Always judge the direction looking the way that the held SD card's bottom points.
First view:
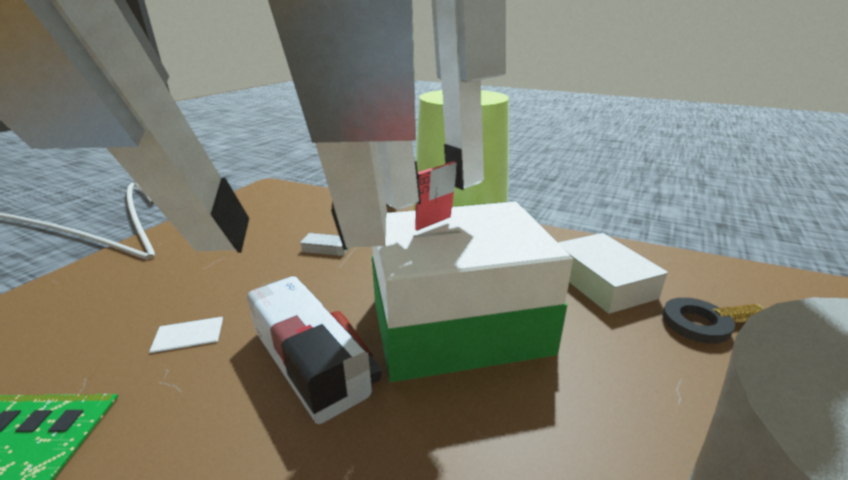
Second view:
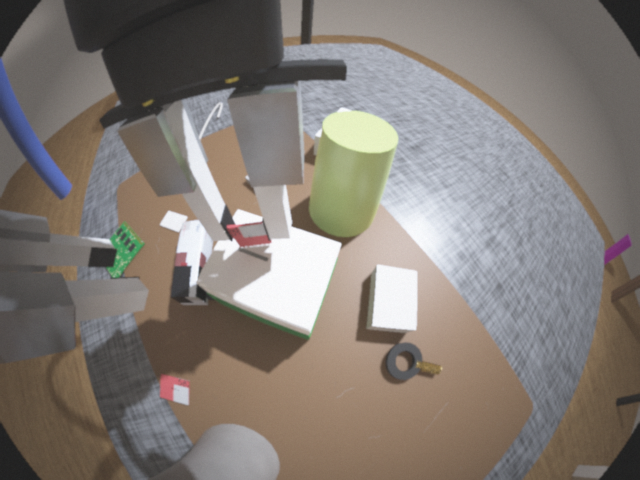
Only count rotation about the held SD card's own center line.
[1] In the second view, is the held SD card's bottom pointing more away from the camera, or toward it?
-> away
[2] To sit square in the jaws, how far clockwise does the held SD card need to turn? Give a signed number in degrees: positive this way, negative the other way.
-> +7
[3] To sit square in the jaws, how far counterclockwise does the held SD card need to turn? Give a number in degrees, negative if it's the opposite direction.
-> -7
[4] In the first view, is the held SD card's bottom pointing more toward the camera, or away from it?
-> away
